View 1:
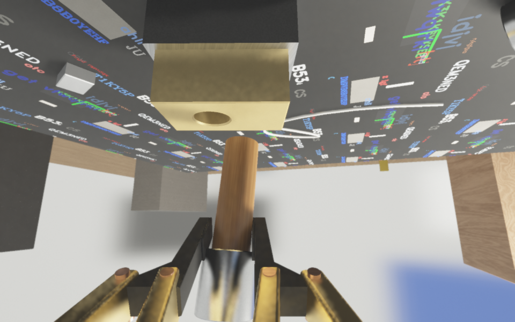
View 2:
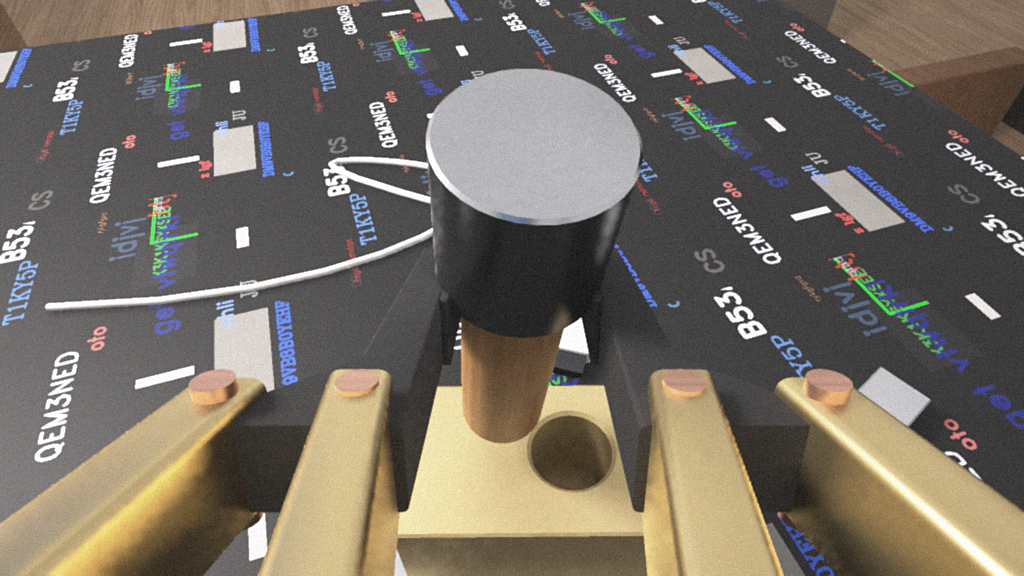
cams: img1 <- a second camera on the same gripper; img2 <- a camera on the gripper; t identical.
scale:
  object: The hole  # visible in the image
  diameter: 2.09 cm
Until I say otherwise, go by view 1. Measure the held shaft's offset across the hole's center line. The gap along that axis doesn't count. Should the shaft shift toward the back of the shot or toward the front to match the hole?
Toward the front

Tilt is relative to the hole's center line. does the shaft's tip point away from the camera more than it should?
yes

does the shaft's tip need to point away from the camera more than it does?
no

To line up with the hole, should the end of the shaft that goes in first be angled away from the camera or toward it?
toward

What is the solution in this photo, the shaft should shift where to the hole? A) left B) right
A

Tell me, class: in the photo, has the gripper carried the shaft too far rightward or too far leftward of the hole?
It has carried it too far rightward.

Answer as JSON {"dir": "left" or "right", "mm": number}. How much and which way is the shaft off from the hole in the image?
{"dir": "right", "mm": 17.9}

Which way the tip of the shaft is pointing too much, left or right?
It points too much to the right.
